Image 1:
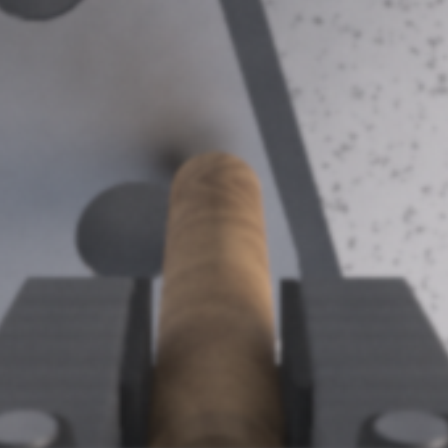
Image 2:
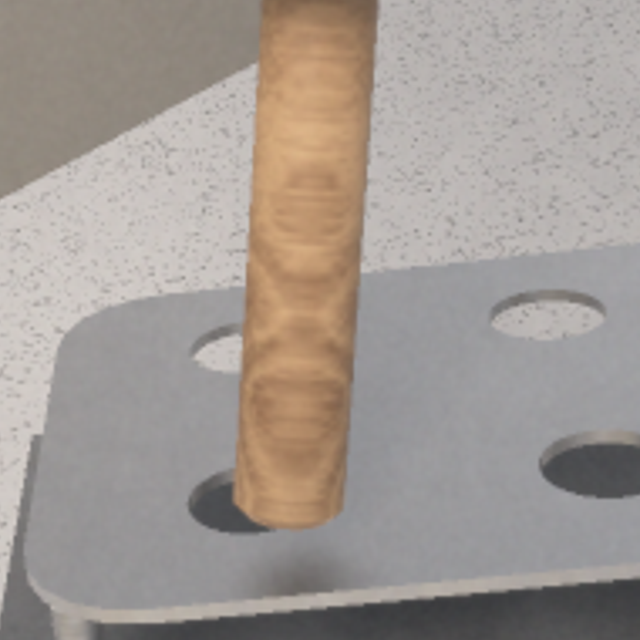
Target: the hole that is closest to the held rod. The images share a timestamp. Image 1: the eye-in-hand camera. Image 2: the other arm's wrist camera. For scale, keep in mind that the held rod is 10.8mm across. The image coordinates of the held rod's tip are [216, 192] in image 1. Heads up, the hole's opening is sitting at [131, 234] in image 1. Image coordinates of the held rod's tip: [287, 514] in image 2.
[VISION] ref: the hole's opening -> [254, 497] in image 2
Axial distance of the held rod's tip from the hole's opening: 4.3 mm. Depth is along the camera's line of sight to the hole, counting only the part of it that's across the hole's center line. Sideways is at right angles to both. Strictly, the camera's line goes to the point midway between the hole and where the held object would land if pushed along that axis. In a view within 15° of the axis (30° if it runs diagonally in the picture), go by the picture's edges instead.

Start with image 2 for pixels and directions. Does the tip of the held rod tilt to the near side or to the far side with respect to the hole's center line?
near side

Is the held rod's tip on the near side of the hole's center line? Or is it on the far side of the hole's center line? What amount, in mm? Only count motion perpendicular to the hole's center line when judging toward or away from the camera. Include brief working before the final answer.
Image 2: tip at [287, 514], hole at [254, 497]
Image 1: tip at [216, 192], hole at [131, 234]
Let g be the gap along the axis, d the offset away from image 2's camera, and s the offset to the right in image 2
s ≈ 3.1 mm
In image 2 it looks -1.9 mm out along the axis: 0.86 g + 0.5 d = -1.9
In image 1 it looks 11.2 mm across the axis (right is positive): -1.0 d + 0.01 s = 11.2
Solving: g = 4.3 mm, d = -11.2 mm
Answer: near side, 11.2 mm

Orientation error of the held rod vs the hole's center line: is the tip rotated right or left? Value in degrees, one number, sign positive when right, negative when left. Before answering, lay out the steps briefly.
Tip at [287, 514]
30 mm back along its center line: [307, 211]
If it were straight, that would be at [253, 229]
The difference has a component of 56.2 px right
At about 10.83 px/mm, that's 56.2 / 10.83 = 5.2 mm
Its tail end leans asin(5.2 / 30) = 10° that way, so its tip points left
Answer: -10
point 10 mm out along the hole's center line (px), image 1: [145, 269]
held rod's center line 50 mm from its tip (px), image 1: [216, 355]
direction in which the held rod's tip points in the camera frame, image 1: [0.00, -0.20, 0.98]
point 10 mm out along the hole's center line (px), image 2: [243, 412]
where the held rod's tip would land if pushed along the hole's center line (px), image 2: [292, 551]
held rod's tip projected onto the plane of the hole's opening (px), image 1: [208, 178]

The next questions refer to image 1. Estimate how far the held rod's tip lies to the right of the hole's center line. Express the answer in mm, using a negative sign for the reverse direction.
11.4

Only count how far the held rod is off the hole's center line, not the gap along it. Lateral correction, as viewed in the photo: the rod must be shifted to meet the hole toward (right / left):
Left
